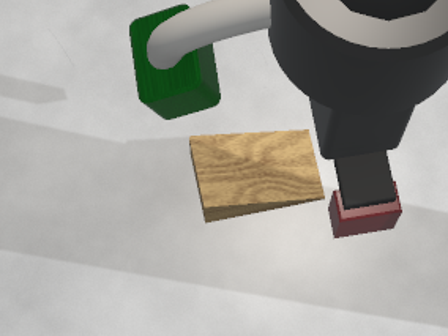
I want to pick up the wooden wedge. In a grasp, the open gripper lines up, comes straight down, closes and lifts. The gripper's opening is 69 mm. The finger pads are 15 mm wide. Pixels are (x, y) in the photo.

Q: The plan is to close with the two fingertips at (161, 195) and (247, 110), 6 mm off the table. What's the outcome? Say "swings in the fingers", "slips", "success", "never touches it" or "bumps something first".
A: slips
